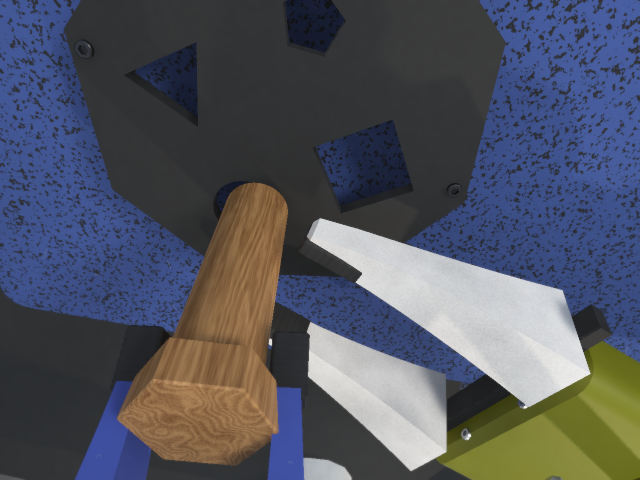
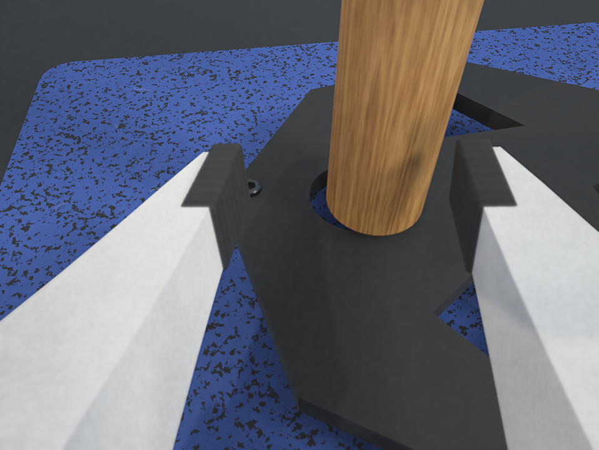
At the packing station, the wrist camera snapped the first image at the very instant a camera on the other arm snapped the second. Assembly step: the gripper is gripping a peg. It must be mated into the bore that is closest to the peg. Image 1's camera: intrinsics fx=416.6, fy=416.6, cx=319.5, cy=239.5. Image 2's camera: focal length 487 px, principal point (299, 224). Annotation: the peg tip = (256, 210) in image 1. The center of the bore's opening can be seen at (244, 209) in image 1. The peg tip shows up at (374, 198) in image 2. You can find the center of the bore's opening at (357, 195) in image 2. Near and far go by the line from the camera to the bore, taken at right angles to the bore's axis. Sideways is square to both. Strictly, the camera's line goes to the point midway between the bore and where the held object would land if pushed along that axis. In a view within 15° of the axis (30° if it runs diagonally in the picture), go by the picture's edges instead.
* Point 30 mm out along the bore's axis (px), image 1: (231, 249)
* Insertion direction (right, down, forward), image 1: [0.03, -0.58, 0.81]
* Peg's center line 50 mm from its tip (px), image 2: (405, 29)
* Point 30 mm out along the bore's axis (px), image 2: (368, 109)
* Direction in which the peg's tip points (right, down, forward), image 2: [-0.02, 0.66, 0.75]
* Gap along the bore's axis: 4 mm
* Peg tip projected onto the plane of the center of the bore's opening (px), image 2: (372, 207)
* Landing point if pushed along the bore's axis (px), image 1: (258, 206)

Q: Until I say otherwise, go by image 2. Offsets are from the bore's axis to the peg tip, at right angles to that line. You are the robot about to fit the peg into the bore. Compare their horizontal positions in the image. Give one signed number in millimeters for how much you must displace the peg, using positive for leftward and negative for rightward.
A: +5 mm

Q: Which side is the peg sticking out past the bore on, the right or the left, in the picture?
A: right

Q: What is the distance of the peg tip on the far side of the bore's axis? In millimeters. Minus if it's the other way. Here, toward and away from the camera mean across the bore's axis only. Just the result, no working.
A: -4

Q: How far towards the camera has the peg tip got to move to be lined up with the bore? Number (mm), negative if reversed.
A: -4

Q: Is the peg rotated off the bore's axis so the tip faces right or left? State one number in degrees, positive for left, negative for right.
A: 1

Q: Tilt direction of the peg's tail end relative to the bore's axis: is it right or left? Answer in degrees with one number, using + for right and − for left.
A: 1

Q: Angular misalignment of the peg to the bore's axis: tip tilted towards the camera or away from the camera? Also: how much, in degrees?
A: Away, 1°
